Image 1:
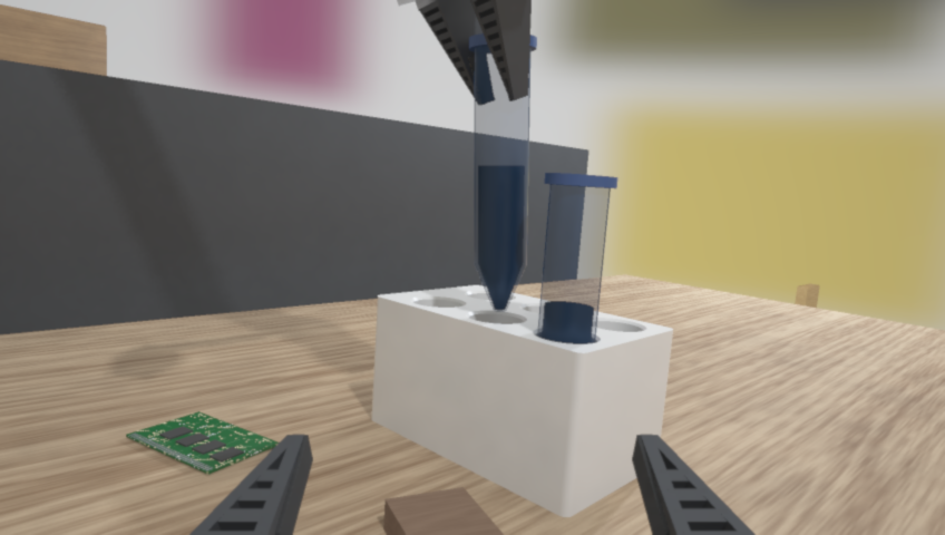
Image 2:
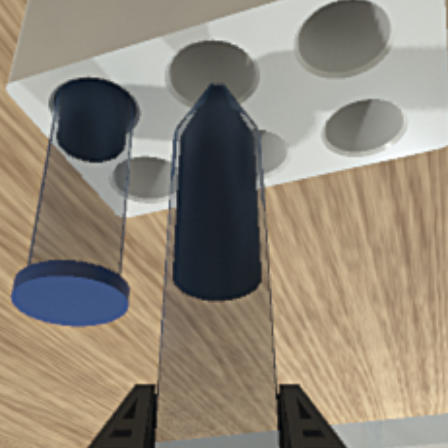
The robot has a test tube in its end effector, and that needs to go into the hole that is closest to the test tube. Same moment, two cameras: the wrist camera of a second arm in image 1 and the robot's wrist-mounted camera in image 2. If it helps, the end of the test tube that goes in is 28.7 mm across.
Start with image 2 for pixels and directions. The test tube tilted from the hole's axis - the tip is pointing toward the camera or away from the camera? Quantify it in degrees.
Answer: away, 5 degrees

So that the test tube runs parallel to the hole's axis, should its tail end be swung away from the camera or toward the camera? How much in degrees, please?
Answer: away, 5 degrees

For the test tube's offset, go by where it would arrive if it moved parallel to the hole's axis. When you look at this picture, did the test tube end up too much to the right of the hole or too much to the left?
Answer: right

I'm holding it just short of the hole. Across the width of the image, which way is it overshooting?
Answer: To the right.

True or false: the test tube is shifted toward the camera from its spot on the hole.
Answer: False

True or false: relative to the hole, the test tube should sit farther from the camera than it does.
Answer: False

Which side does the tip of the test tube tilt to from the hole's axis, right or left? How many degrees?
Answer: right, 1 degree

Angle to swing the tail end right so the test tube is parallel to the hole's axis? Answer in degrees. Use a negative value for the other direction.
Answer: 1
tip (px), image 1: (499, 310)
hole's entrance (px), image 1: (496, 317)
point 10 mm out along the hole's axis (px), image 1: (497, 299)
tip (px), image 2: (217, 90)
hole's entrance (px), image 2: (212, 77)
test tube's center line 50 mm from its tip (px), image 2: (217, 198)
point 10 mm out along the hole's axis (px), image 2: (212, 98)
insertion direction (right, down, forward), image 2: [-0.02, -0.84, 0.55]
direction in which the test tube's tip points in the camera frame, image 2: [0.00, -0.79, 0.62]
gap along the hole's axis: 3.3 mm
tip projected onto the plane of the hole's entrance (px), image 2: (217, 83)
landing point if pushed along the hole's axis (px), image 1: (499, 316)

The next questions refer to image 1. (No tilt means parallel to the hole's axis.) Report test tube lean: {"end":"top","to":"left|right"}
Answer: {"end":"top","to":"left"}

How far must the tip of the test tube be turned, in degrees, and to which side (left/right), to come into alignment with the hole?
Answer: 4 degrees, left

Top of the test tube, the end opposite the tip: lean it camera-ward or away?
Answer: Away
